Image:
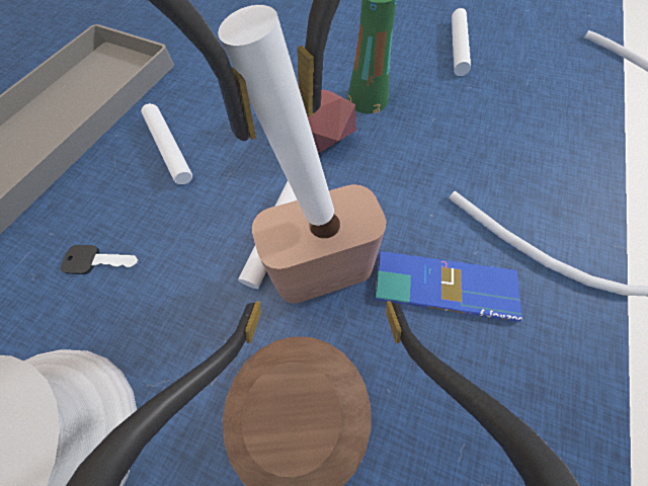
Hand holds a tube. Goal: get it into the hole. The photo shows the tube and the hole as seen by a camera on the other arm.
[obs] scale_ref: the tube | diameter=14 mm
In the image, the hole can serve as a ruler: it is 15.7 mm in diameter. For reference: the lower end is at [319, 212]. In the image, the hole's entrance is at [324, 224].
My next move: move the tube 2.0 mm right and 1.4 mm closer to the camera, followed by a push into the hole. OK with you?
No. Swing the tube's top 9° right, pivoting on its lower end. Then make that move, and push it straight in.
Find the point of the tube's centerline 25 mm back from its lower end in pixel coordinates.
[307, 182]
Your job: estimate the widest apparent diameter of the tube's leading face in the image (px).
27
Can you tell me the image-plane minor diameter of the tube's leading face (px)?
23
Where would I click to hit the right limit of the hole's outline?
[340, 223]
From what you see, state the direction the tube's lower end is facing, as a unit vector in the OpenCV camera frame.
[0.18, 0.41, 0.90]
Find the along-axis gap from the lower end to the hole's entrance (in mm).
8.9
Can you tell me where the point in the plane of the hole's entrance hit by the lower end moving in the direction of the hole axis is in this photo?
[320, 222]
